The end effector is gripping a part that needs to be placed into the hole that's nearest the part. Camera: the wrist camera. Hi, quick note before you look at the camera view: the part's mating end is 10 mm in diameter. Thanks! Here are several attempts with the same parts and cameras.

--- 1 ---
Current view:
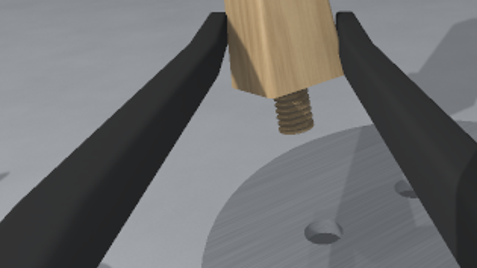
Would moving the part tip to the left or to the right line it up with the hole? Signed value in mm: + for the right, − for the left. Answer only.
5.4

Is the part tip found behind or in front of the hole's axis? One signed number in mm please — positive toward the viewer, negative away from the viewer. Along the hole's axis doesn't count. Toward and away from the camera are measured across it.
-0.1

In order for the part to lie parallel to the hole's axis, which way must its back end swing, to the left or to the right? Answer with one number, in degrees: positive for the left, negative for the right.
-6
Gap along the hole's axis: 29.4 mm

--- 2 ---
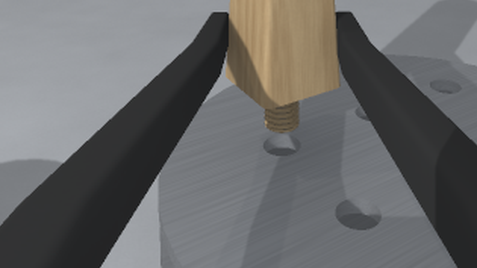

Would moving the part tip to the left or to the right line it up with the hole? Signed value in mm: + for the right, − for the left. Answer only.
0.0

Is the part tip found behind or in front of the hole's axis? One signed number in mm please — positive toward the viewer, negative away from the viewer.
0.0

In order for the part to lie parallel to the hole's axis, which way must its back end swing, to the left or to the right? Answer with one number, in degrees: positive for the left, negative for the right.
0
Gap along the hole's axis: 6.4 mm
